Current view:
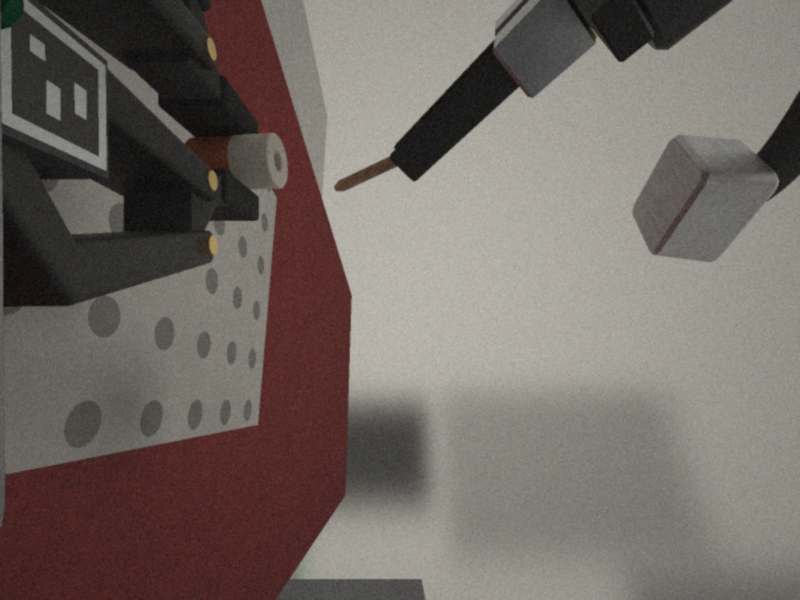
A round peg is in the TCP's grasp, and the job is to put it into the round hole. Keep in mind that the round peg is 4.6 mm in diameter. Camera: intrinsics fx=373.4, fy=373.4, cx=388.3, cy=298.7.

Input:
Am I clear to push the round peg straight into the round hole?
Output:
No. Swing the round peg's rear end 21° toward the bottom of the picture, pivoting on its tip. Move the round peg 9.9 mm toward the top of the picture and 30.0 mm to the near side. Then guide it straight in.
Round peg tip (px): x=335, y=188
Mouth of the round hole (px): x=278, y=161
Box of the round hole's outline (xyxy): [274, 150, 282, 171]
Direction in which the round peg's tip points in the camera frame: [-0.91, 0.35, 0.22]
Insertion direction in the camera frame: [-0.99, 0.01, 0.11]
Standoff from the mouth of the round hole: 10.0 mm
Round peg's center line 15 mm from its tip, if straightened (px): x=373, y=187
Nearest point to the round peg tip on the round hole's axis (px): x=309, y=159
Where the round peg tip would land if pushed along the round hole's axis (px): x=310, y=189
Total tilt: 21°
